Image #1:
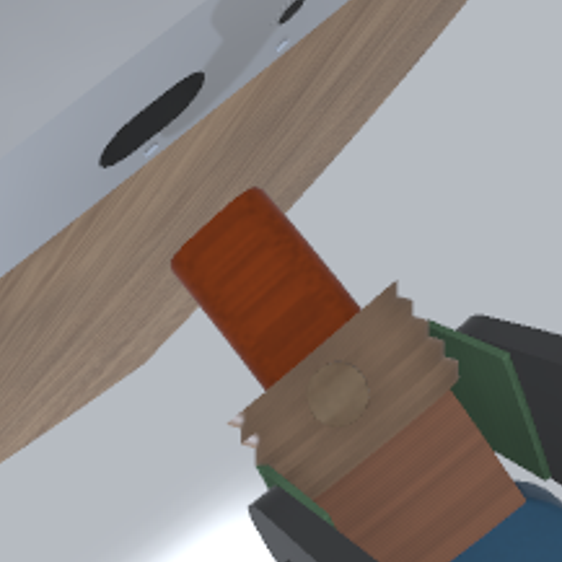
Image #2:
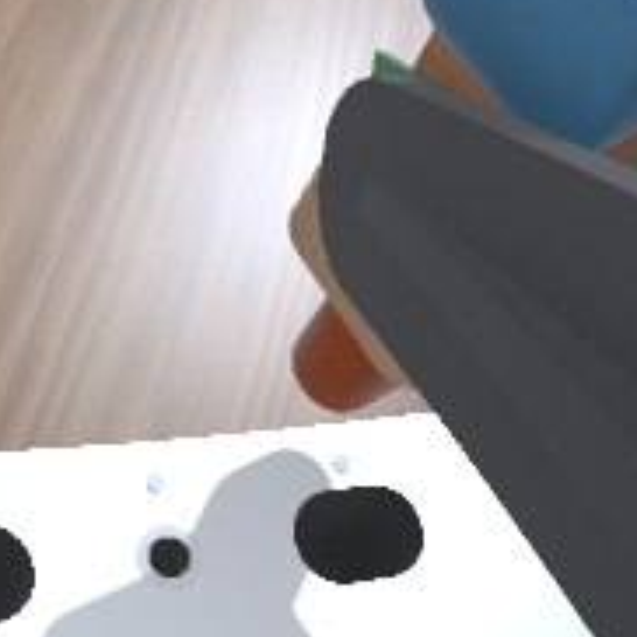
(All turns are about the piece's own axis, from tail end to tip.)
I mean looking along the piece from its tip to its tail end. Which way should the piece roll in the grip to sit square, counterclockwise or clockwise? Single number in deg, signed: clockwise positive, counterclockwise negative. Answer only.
-20
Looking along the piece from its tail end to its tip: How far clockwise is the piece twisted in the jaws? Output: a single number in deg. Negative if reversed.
-20
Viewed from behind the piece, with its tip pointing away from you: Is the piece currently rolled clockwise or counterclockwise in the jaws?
counterclockwise
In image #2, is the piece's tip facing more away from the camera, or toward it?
away
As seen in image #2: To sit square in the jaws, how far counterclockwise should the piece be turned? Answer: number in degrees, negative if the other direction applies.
-20
